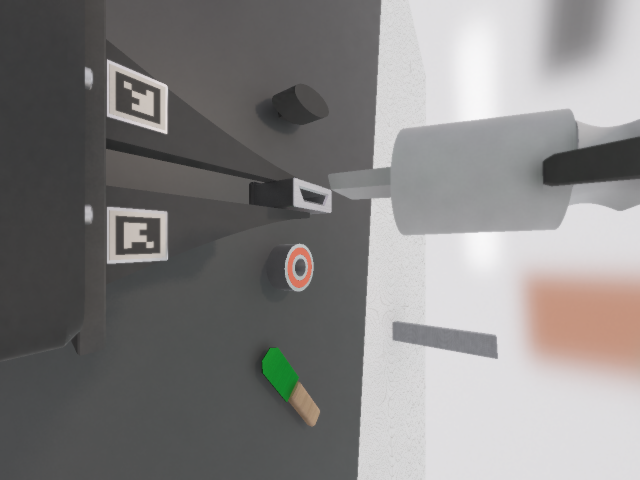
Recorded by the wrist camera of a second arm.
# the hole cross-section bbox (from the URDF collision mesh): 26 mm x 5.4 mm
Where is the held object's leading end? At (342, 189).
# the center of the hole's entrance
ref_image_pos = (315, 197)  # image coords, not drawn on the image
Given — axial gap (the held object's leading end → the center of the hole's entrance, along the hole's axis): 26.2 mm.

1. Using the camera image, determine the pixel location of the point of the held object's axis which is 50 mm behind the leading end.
(482, 178)

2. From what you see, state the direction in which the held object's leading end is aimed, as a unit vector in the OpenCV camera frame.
[-0.83, -0.04, 0.55]

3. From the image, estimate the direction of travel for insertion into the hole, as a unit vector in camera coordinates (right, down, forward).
[-0.84, 0.00, 0.54]

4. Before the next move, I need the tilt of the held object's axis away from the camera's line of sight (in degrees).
62°

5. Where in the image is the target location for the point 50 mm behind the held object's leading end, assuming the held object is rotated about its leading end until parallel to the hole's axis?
(482, 171)

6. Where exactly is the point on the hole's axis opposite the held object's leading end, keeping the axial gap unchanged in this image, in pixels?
(359, 192)

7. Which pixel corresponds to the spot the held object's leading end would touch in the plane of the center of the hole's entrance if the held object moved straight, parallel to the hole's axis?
(293, 195)

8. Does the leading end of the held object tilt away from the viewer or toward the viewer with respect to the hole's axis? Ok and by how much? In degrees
away, 1°

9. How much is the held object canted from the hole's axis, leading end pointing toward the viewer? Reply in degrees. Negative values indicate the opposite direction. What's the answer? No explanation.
-1

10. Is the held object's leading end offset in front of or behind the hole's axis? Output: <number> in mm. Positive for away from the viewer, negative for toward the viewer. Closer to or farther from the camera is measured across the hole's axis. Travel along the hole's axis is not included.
-18

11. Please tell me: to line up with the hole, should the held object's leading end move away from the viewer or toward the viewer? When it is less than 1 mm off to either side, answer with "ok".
away

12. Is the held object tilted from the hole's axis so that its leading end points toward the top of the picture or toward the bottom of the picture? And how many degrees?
up, 2°

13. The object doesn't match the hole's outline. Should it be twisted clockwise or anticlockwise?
anticlockwise

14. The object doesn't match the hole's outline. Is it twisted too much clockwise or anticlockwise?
clockwise

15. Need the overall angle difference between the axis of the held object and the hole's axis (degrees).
3°
